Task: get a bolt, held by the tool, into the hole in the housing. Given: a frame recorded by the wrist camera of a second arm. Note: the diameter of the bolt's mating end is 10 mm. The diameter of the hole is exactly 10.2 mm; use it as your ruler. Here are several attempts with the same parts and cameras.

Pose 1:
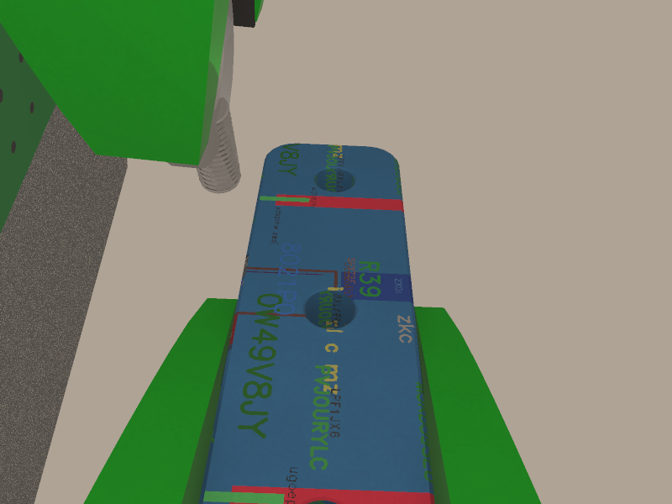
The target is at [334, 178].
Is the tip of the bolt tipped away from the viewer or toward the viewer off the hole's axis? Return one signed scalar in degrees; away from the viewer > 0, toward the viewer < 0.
16
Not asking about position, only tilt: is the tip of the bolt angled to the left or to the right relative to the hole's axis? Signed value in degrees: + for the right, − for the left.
2
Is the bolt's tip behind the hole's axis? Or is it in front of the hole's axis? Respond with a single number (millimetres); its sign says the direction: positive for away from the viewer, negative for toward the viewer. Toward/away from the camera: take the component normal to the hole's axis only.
-3.2
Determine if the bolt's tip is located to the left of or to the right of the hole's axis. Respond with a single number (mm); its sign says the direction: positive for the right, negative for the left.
-28.0
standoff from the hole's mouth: 3.2 mm

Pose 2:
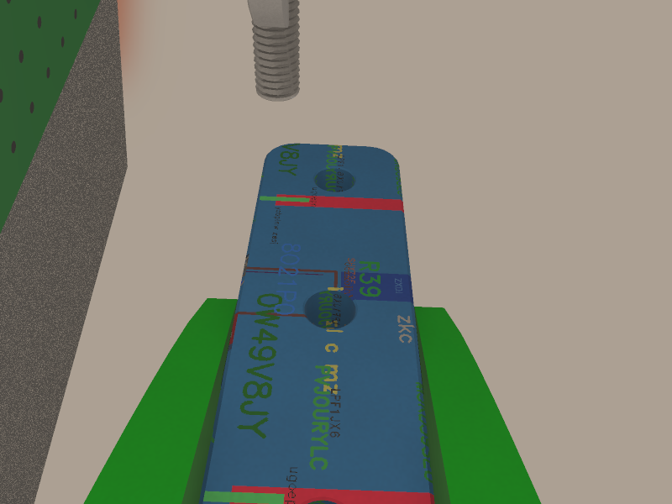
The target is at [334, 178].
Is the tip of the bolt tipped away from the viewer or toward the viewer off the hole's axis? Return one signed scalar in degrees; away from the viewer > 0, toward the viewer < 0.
0
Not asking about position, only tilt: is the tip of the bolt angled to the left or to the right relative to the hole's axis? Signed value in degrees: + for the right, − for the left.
0
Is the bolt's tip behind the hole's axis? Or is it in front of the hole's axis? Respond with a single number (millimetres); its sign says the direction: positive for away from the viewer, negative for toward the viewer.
0.5
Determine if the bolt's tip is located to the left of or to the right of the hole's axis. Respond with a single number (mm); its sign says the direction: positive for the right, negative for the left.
-13.7
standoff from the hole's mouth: 23.4 mm

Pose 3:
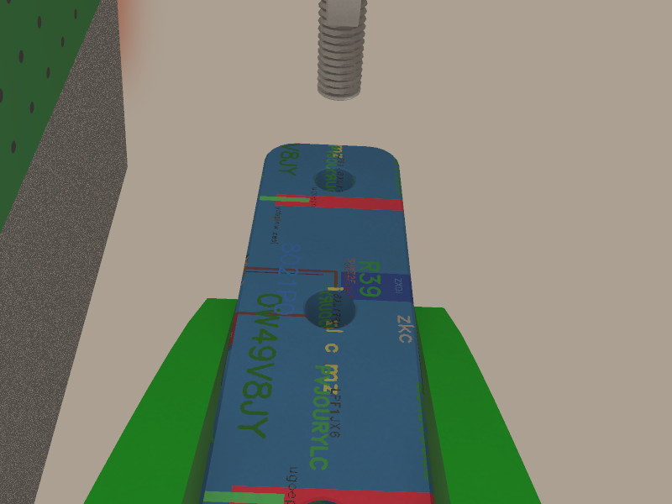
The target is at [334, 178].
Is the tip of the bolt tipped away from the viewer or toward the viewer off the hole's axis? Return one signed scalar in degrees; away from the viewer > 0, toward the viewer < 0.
0
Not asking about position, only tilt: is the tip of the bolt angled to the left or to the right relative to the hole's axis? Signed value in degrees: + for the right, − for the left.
0
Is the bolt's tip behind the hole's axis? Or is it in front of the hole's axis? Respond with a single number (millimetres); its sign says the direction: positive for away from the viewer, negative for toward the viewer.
0.0
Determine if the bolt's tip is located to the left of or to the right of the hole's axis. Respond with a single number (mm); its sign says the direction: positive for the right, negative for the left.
0.0
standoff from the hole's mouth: 24.2 mm

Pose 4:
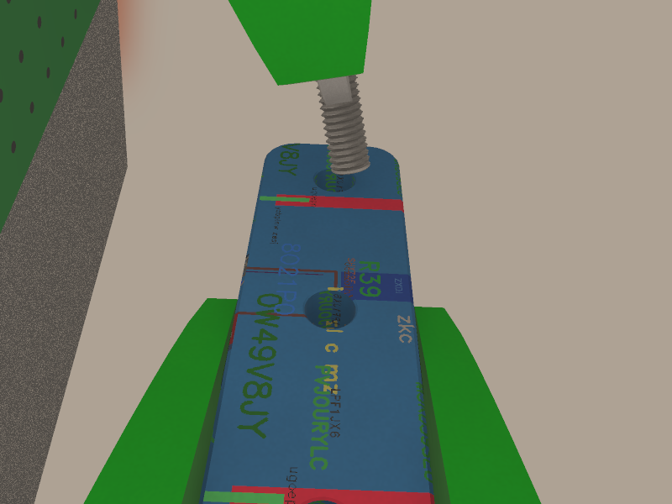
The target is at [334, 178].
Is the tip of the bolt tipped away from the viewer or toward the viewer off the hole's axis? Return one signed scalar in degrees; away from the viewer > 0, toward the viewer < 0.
-18
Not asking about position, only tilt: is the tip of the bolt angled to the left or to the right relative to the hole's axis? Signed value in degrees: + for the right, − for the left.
12
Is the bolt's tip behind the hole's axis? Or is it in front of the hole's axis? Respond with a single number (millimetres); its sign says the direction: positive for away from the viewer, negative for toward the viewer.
-1.3
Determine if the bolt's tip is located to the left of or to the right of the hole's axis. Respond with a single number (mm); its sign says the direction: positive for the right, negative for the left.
3.9
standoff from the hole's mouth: 4.3 mm

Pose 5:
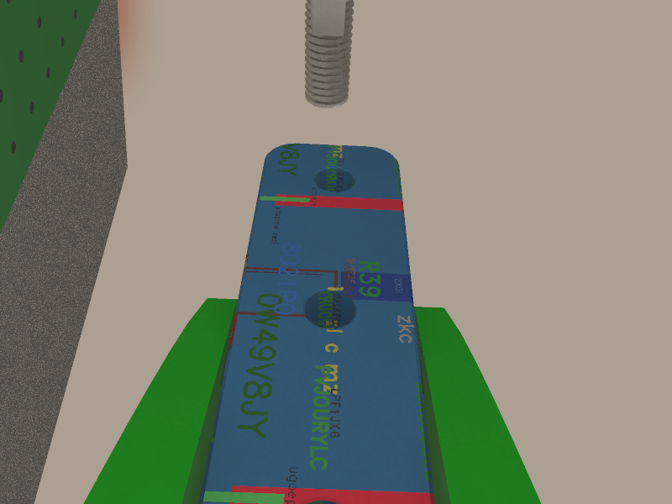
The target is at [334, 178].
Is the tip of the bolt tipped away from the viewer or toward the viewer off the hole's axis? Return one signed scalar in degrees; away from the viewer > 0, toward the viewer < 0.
1
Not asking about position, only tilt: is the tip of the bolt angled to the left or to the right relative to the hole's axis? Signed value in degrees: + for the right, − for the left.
0
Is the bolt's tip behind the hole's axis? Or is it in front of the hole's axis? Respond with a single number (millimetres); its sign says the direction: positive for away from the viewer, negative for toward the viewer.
-0.6
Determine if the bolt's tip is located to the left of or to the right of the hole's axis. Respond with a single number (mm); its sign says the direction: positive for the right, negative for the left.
-2.7
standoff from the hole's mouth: 22.7 mm

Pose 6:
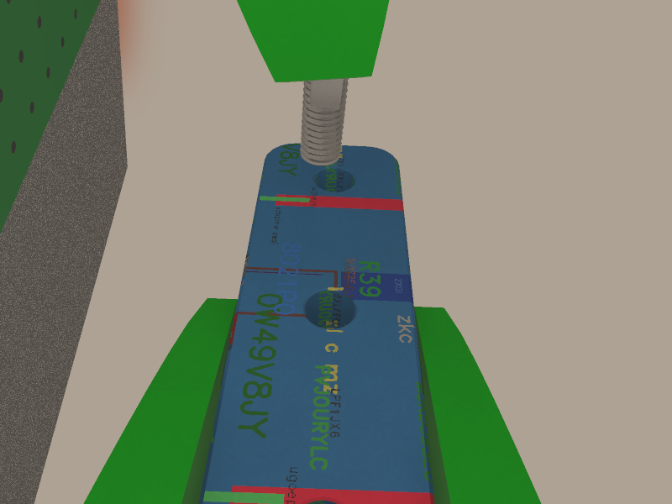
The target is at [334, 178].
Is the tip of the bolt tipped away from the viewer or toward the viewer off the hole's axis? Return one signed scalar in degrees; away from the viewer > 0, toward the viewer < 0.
1
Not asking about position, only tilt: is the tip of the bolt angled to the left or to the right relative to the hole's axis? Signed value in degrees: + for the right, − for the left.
-3
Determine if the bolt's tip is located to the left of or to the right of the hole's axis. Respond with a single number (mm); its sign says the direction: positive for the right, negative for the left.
-3.8
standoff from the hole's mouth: 7.0 mm

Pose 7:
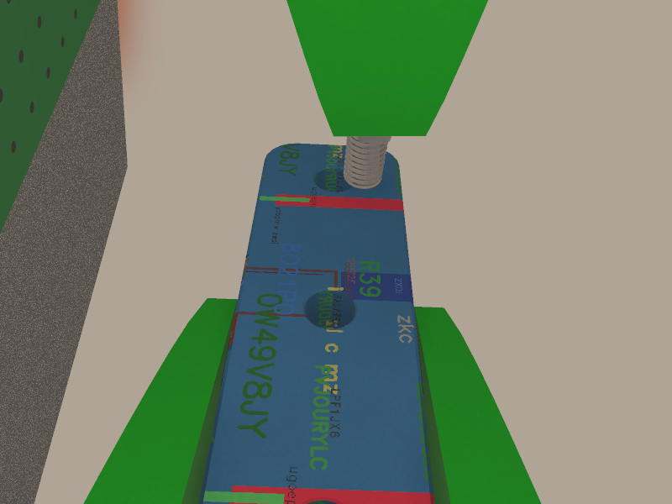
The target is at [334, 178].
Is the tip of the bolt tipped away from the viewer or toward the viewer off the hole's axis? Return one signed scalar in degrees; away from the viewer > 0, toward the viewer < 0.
5
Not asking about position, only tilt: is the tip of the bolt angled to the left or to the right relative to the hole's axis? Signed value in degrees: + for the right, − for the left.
-2
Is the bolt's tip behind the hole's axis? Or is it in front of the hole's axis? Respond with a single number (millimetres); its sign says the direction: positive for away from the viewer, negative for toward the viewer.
0.8
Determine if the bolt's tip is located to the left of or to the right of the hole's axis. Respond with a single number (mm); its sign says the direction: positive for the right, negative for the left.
6.9
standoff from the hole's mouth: 0.6 mm

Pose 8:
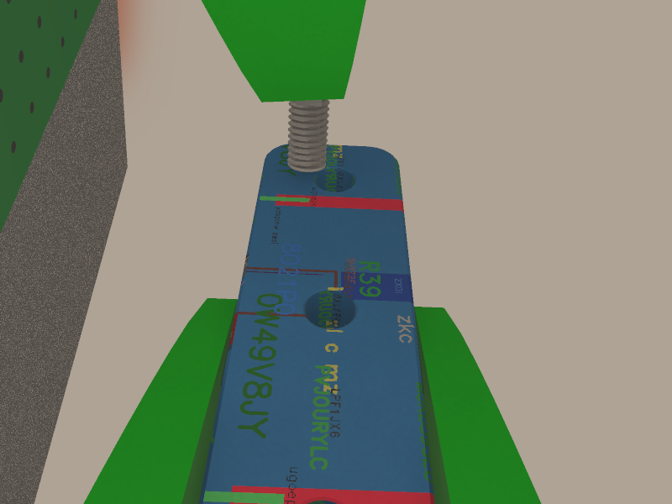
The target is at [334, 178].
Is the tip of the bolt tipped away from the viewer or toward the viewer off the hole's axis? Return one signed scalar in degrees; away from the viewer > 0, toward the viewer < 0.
-13
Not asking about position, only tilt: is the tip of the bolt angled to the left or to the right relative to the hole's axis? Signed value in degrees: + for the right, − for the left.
-1
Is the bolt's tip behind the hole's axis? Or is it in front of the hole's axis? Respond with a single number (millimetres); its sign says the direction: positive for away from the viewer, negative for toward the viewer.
3.0
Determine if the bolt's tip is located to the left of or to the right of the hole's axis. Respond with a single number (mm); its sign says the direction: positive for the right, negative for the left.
-7.2
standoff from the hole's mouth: 1.7 mm
